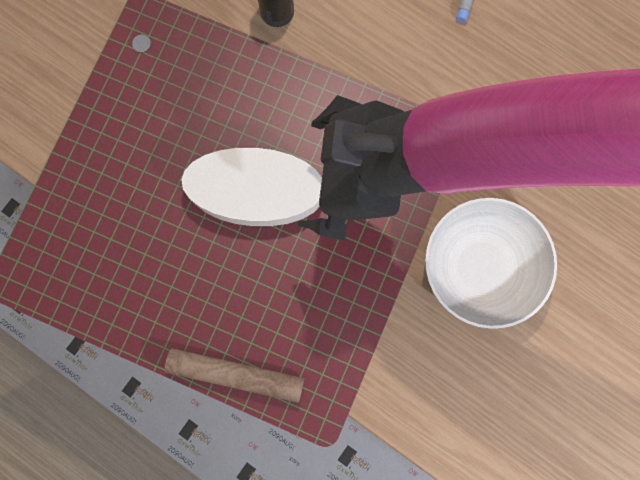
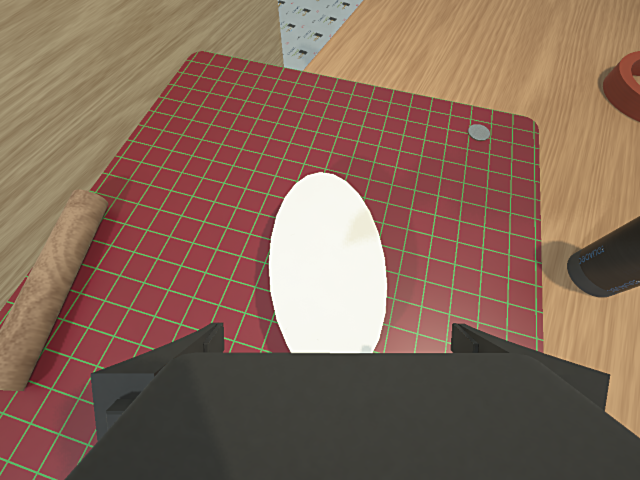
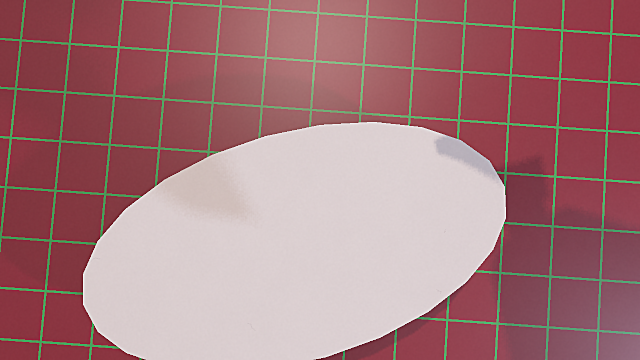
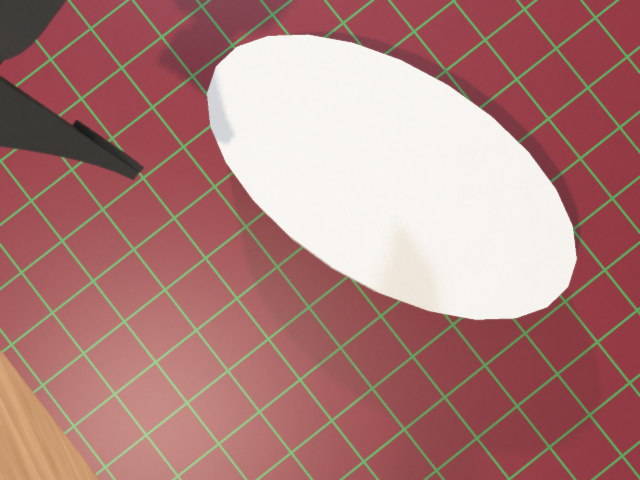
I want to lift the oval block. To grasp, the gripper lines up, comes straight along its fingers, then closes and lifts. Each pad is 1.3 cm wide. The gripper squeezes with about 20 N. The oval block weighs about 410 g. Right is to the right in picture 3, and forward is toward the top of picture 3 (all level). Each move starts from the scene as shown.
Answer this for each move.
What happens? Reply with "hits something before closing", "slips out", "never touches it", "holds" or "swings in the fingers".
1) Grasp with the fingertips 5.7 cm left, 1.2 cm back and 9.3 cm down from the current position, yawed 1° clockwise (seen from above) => holds
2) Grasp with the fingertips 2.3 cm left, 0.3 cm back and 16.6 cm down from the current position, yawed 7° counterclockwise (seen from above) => hits something before closing
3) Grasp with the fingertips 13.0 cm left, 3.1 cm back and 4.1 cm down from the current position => never touches it
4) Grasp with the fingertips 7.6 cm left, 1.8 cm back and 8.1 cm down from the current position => holds
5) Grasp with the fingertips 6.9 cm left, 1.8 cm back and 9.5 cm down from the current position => holds
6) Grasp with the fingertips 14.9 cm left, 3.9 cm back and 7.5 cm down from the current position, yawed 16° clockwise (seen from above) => slips out
